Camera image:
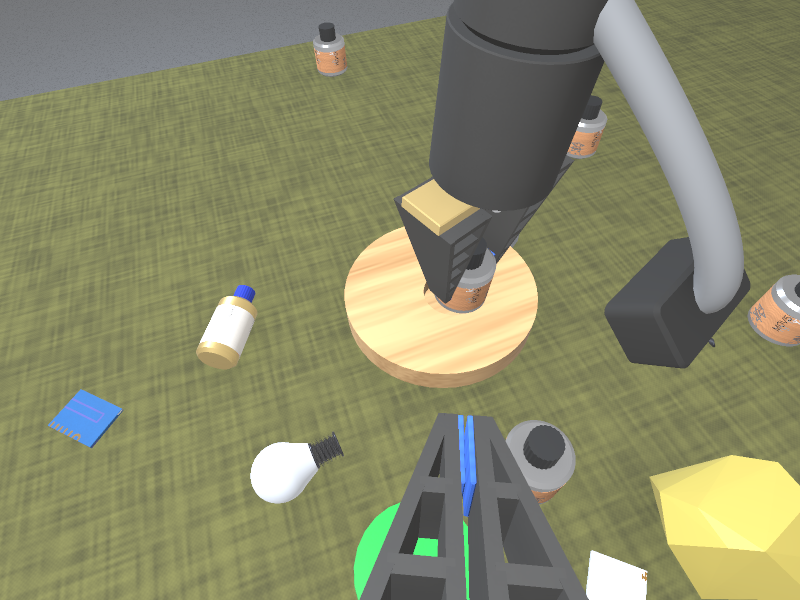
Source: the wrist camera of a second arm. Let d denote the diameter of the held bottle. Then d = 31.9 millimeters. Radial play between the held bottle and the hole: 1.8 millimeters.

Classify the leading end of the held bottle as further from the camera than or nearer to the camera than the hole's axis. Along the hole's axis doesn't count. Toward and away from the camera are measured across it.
nearer
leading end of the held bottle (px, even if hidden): [459, 293]
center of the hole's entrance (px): [452, 291]
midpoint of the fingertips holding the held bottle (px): [462, 278]
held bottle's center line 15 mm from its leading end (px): [463, 278]
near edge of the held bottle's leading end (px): [457, 312]
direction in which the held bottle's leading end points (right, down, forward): [-0.05, 0.58, 0.81]
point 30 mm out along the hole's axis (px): [455, 259]
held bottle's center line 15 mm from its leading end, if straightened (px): [461, 277]
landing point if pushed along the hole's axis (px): [458, 297]
